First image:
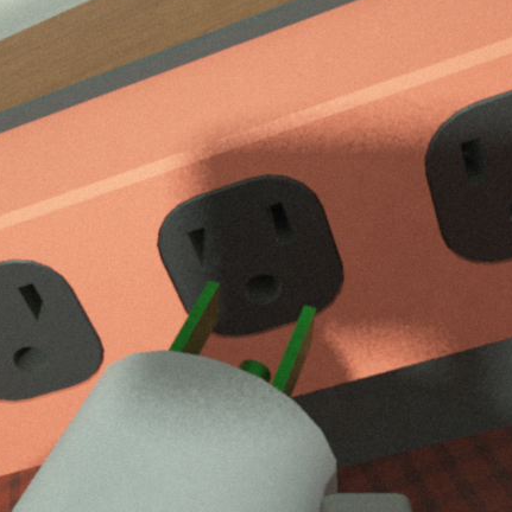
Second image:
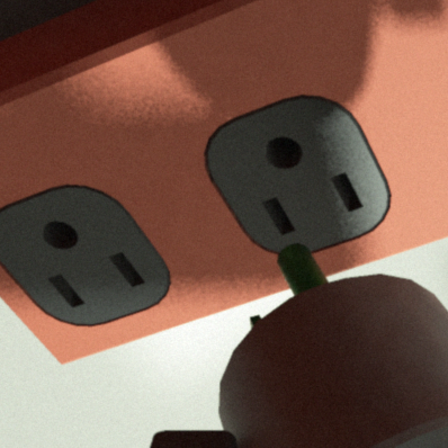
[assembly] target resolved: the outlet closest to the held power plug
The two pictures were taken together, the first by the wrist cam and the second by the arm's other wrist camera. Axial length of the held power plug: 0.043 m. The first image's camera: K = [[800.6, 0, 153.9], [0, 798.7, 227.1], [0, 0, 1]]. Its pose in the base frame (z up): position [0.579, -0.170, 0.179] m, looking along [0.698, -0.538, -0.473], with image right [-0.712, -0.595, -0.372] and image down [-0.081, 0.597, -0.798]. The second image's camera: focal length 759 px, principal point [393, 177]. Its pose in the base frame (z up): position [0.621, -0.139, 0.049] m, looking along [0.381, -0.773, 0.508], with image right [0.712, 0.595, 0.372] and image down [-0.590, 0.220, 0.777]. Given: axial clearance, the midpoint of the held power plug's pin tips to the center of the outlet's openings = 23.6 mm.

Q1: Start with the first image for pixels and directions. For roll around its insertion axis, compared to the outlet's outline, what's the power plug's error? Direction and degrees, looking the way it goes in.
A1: Clockwise 22°
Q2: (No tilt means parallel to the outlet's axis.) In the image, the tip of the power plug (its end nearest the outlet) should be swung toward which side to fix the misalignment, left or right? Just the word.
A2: left
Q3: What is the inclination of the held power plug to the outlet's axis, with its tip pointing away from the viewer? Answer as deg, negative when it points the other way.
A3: -1
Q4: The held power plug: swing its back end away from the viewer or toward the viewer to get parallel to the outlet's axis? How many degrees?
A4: toward, 1°
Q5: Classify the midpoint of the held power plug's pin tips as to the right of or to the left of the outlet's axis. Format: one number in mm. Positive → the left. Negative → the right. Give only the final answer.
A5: 0.6
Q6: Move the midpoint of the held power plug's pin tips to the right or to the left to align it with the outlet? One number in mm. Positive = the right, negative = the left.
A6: 0.6
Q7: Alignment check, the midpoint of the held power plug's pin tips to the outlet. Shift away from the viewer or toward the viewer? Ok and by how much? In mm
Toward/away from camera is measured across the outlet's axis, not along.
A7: away, 3.4 mm
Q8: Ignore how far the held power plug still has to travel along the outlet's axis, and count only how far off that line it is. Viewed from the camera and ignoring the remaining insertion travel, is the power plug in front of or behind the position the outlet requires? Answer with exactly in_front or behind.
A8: in_front
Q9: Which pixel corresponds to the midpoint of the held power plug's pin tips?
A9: [258, 339]
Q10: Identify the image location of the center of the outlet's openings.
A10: [251, 262]
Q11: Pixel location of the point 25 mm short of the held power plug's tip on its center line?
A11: [189, 485]
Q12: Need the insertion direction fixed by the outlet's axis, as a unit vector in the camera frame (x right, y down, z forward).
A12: [0.02, -0.52, 0.85]
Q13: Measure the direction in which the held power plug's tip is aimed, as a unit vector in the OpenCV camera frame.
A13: [0.40, -0.55, 0.74]
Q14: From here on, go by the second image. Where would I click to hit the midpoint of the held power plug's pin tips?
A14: [296, 291]
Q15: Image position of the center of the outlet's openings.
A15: [299, 181]
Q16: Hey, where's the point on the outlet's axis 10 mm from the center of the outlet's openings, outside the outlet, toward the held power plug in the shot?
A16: [294, 216]
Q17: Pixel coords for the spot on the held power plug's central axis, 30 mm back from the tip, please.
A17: [376, 439]
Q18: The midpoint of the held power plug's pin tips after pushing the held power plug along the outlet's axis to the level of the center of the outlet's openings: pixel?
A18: [307, 197]
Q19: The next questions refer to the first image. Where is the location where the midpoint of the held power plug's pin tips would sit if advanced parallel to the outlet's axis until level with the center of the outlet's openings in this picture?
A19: [245, 244]
